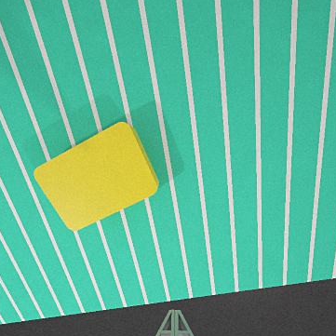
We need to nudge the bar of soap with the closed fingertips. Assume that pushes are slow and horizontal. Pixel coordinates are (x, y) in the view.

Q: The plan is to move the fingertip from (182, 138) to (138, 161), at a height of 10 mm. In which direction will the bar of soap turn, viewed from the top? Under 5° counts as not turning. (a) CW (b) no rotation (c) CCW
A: b
